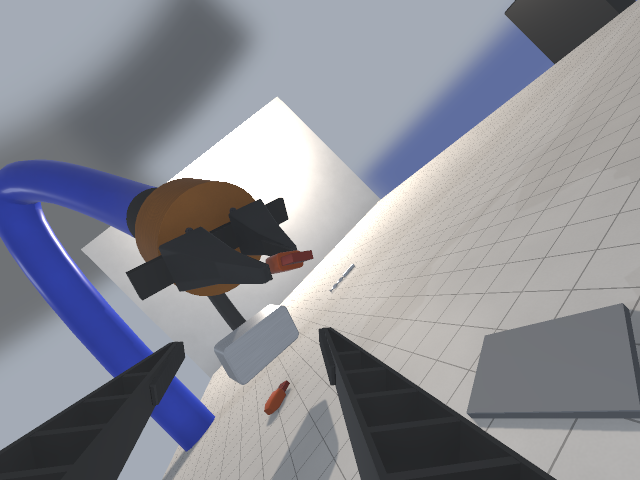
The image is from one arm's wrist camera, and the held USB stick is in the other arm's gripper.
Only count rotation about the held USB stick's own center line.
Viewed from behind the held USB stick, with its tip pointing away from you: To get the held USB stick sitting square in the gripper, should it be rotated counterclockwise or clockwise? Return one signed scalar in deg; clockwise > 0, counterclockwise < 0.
+21

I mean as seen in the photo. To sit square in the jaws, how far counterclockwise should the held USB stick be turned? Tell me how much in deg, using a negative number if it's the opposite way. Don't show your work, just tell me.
+21
